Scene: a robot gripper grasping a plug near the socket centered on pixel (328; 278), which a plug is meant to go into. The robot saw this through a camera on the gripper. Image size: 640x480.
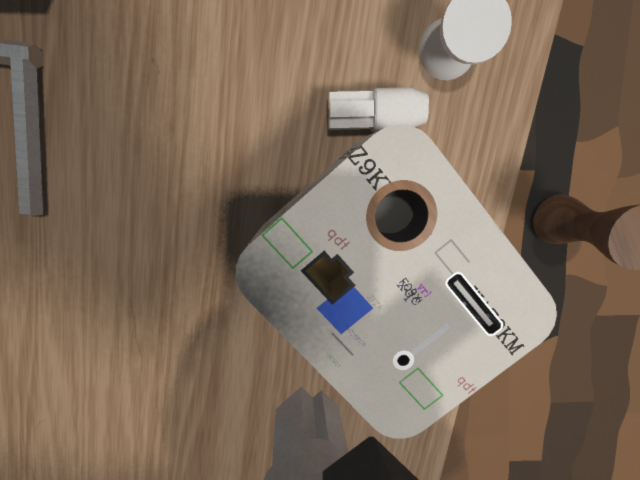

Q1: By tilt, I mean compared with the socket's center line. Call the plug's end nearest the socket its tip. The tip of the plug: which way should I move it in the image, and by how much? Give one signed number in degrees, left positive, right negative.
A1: -3°

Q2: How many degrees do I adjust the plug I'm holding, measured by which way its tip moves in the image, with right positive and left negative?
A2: 3°

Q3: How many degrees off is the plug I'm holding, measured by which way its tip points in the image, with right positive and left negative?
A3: -3°

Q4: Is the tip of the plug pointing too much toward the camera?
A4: No

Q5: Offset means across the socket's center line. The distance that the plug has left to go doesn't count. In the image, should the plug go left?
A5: No

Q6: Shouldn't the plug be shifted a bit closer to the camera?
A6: Yes

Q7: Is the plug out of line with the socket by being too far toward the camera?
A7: No

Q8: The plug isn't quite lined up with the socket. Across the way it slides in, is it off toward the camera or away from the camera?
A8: away
